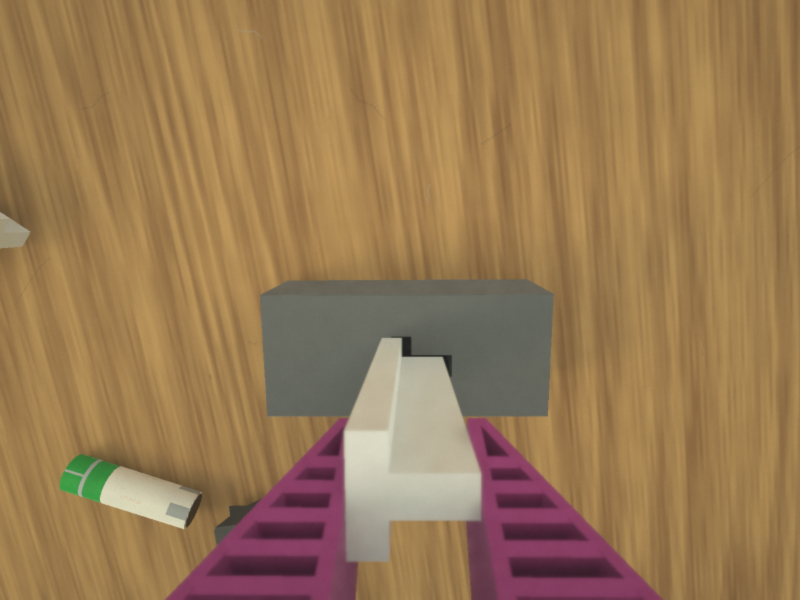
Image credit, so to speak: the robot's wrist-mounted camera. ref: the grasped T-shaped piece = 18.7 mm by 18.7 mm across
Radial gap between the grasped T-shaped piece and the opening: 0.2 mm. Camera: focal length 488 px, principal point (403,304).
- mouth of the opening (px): (421,366)
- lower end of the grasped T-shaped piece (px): (412,367)
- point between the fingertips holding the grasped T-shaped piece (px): (412,446)
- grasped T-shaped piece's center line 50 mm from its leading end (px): (412,418)
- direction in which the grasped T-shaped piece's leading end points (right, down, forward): [0.02, -0.08, 1.00]
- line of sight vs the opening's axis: 17°
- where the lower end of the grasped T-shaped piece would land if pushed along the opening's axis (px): (412,366)
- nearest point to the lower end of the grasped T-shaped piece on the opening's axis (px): (421,367)
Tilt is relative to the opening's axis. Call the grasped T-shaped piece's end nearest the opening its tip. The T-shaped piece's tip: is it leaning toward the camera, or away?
away
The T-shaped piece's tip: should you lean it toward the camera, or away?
toward
